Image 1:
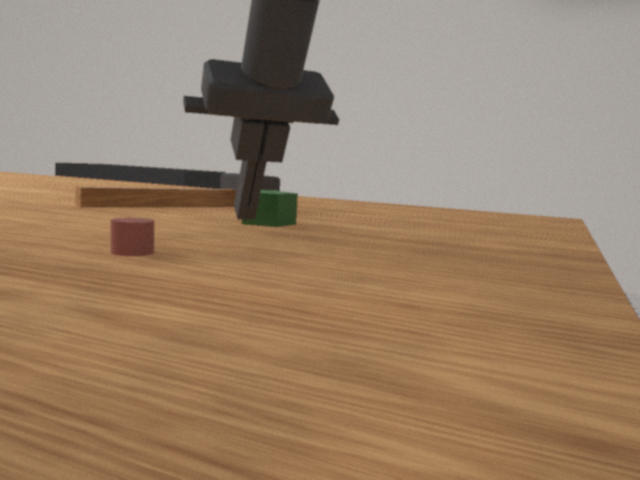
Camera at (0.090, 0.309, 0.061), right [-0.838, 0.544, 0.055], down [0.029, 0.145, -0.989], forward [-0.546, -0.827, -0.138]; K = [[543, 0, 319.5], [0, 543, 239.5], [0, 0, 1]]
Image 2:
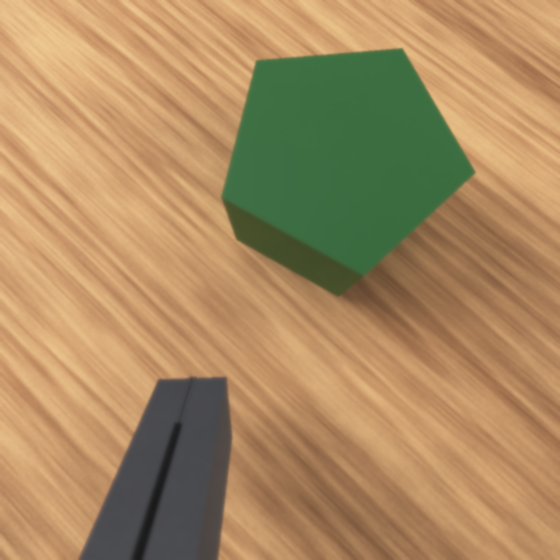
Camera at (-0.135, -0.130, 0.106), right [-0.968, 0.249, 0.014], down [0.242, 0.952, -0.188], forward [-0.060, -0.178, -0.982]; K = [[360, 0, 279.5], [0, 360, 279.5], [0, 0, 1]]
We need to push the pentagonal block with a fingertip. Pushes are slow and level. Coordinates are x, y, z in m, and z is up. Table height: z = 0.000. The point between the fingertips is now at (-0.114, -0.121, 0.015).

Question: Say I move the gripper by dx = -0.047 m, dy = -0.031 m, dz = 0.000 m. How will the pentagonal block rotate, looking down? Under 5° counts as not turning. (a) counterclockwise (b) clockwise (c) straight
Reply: a
